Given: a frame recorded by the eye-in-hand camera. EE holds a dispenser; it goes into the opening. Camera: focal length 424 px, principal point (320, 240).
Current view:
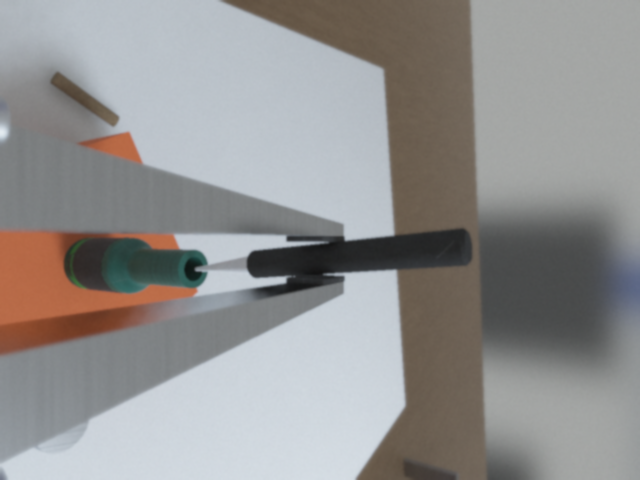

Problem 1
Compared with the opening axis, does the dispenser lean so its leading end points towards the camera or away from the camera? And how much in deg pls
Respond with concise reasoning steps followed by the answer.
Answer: If it were straight, the dispenser would be seen about 42° from end-on
It's seen about 41° from end-on
Its back end leans 42 - 41 = 1° towards the camera, so its leading end points away from the camera
=> Away, 1°
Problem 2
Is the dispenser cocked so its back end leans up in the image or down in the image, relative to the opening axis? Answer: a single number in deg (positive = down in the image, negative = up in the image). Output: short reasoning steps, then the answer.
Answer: Leading end at (196, 269)
50 mm back along its center line: (297, 260)
If it were straight, that would be at (299, 274)
The difference has a component of 13.8 px up in the image
At about 2.94 px/mm, that's 13.8 / 2.94 = 4.7 mm
Its back end leans asin(4.7 / 50) = 5° that way, so its leading end points down in the image
=> -5
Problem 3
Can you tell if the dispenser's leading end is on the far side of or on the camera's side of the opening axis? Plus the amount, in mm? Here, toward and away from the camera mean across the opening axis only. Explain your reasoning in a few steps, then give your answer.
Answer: Leading end at (196, 269), opening at (193, 268)
Gap along the axis ≈ 2.5 mm
Pushed straight in, it lands at (192, 268)
Its miss has a component of 1.7 px towards the camera
Scale that way ≈ 1.9 px/mm
Offset = 1.7 / 1.9 = 0.9 mm
=> Camera's side, 0.9 mm
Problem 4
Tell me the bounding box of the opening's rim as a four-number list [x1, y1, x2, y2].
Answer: [184, 256, 203, 281]
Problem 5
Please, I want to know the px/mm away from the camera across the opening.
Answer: 1.9
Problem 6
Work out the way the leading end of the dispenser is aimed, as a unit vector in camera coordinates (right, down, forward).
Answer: [-0.84, 0.09, 0.53]
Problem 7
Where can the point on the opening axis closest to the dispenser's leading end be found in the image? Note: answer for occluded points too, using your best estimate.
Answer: (198, 269)
